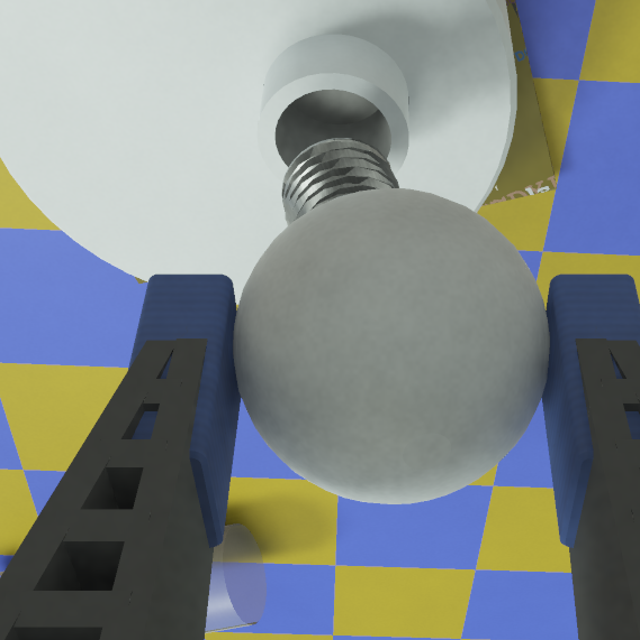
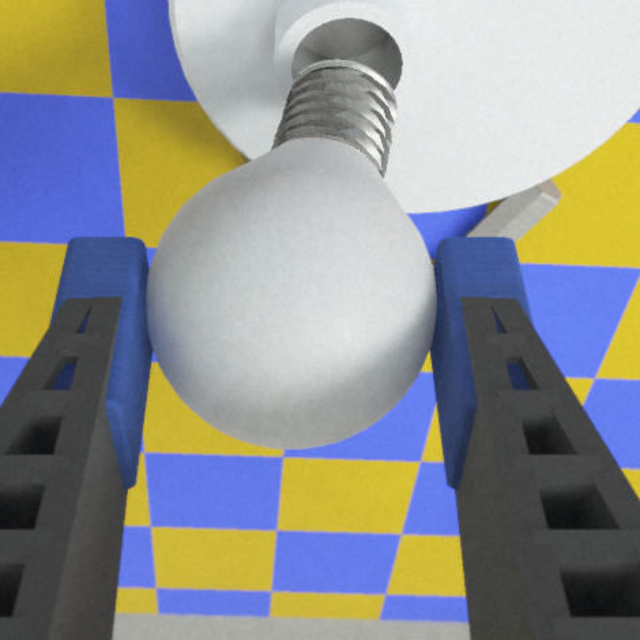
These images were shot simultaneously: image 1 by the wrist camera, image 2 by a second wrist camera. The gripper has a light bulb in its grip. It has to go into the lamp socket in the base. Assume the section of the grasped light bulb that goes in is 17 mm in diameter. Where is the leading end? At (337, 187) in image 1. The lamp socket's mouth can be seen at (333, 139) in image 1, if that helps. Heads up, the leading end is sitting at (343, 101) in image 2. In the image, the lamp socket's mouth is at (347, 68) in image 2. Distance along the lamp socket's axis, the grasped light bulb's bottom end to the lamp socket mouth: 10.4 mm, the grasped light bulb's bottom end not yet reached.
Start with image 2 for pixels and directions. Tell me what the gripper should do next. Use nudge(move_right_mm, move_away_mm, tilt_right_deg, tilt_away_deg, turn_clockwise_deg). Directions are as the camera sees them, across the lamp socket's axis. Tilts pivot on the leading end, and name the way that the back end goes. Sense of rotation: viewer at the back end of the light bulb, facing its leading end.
nudge(0.8, 1.1, 12, -7, 0)
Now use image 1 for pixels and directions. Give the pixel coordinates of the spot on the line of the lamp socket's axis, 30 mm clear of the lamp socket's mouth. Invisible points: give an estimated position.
(324, 272)
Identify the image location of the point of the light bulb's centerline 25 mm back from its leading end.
(369, 282)
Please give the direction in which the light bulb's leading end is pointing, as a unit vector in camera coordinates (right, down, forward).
[-0.20, -0.62, 0.76]
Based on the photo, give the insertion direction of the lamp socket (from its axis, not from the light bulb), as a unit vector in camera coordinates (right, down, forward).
[0.00, -0.73, 0.68]
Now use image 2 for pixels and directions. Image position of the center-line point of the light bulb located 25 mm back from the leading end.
(311, 224)
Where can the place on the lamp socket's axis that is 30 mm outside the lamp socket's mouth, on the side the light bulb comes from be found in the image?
(355, 189)
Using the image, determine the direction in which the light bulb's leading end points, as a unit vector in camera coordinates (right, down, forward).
[0.20, -0.80, 0.56]
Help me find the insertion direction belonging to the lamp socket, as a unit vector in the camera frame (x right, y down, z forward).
[0.00, -0.73, 0.68]
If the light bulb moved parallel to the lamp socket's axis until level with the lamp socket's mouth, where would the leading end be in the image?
(341, 63)
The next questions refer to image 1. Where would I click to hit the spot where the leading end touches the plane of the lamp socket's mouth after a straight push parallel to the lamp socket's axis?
(339, 145)
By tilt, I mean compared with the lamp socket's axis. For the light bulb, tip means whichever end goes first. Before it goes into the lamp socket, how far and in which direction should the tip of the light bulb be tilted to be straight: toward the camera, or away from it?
9° toward the camera
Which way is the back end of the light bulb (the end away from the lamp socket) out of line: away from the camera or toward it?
Toward it
